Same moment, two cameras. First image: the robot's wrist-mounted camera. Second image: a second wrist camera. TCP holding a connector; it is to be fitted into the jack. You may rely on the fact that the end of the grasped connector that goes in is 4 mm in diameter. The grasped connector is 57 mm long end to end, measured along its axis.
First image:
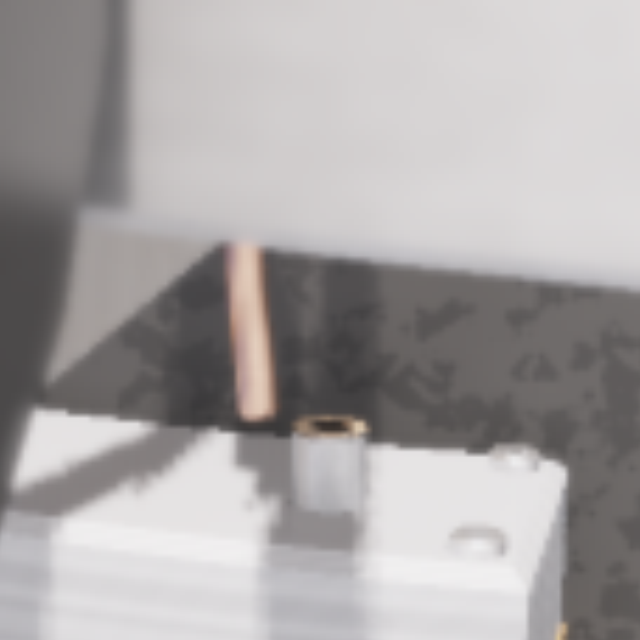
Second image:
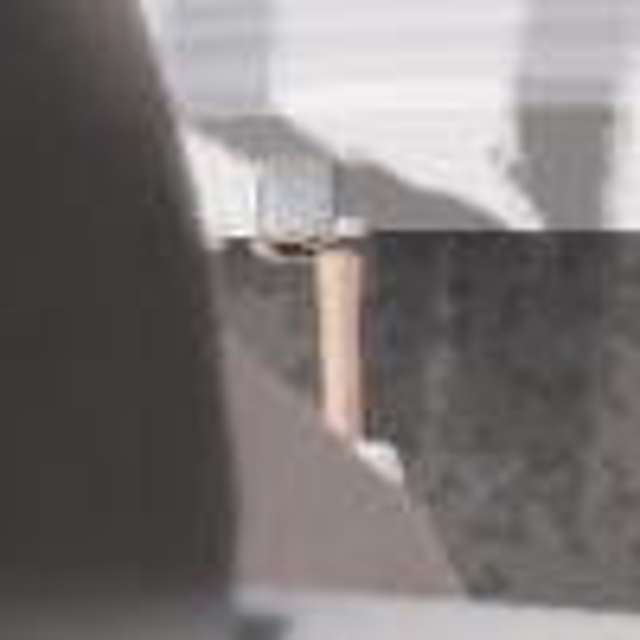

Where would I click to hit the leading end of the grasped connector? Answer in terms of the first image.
(260, 416)
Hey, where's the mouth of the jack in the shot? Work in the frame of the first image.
(330, 427)
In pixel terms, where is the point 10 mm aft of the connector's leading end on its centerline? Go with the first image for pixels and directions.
(249, 316)
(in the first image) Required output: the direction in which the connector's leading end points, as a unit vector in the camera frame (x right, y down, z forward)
[0.08, 1.00, -0.01]
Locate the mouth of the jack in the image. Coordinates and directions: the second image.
(292, 249)
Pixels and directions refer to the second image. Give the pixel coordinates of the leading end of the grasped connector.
(337, 253)
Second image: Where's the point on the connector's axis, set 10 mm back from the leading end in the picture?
(343, 363)
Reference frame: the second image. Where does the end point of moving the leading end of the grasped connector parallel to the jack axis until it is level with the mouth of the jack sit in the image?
(338, 233)
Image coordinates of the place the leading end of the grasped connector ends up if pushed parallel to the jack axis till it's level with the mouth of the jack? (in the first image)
(259, 434)
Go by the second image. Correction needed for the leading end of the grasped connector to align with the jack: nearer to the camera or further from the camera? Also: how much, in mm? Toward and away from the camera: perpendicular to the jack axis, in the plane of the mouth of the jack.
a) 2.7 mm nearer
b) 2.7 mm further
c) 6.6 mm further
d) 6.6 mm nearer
c
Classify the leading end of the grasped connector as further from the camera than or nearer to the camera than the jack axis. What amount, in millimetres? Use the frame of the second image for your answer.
6.6 mm nearer
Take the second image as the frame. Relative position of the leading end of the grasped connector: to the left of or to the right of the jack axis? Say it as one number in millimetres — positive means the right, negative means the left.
4.0
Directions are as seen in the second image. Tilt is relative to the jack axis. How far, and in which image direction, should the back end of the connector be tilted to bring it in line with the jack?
7° to the left
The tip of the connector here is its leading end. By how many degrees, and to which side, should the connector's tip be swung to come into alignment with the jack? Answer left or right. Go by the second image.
7 degrees, right
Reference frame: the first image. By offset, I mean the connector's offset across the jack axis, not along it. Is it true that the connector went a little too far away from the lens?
No
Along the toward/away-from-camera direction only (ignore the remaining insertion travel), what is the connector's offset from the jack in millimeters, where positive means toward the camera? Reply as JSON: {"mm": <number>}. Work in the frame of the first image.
{"mm": 3.3}
